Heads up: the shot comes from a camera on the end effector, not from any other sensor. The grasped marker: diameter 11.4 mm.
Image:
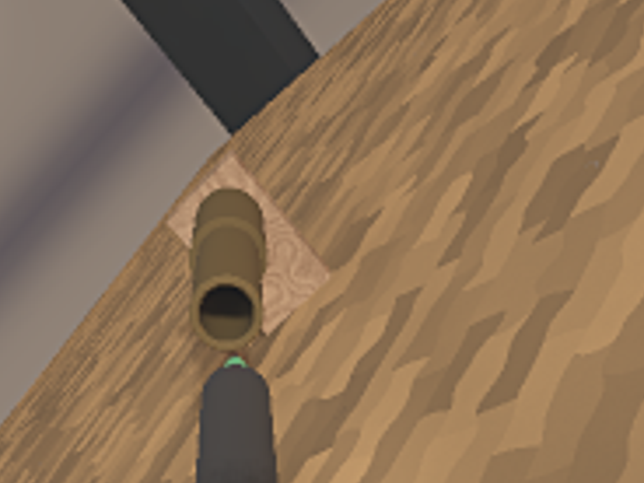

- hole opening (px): (226, 314)
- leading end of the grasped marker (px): (235, 357)
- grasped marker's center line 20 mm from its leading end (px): (235, 398)
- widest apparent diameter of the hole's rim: 57 px
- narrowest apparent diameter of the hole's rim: 55 px
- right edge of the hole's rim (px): (254, 315)
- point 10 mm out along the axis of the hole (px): (225, 330)
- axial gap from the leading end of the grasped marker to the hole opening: 31.2 mm
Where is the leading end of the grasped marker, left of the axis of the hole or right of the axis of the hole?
right
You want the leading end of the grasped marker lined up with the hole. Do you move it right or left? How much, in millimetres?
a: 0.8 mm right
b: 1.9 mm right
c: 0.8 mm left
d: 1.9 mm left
d
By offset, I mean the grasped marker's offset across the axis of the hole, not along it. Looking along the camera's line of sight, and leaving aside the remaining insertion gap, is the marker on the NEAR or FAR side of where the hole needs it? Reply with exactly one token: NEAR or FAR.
NEAR
